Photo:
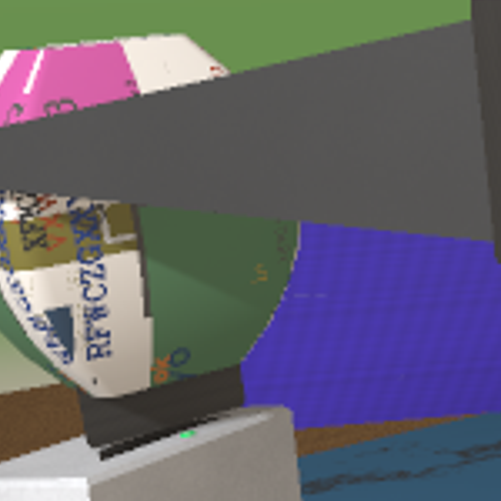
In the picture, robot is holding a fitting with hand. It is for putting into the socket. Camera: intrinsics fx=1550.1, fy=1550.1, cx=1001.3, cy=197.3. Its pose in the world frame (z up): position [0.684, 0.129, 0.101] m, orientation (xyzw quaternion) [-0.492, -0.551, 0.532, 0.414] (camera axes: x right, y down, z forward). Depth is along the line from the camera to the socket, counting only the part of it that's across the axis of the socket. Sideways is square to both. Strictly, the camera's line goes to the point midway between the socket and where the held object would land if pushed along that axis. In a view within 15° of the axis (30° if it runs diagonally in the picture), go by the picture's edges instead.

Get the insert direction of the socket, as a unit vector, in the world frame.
[0.00, 0.00, -1.00]

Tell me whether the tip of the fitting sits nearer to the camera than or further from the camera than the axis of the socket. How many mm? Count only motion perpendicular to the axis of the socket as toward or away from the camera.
Can't tell exactly from this view: somewhere between 5 mm nearer and 7 mm further. A closer look or another angle would help.

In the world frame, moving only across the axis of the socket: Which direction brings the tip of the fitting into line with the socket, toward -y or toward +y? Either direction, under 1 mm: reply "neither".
neither

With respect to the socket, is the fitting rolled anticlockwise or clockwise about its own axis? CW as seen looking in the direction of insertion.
Clockwise

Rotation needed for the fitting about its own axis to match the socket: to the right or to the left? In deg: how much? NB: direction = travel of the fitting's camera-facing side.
Right, 30°

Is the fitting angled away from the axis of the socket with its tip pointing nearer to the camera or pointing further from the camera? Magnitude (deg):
Further, 4°

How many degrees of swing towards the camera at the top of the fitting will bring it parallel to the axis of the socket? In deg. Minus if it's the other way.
-4

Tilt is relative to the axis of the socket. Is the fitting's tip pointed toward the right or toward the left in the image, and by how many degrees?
Toward the right, 3°

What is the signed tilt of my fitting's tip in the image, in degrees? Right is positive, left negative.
3°

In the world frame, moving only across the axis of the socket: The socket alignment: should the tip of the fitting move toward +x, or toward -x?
+x
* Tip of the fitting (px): x=165, y=425
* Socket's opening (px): x=154, y=436
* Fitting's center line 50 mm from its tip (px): x=108, y=108
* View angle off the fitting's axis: 76°
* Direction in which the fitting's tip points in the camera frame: [0.08, 0.98, 0.18]
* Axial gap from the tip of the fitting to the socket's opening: 1 mm
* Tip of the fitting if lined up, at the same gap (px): x=154, y=429
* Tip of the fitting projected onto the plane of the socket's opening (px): x=166, y=432
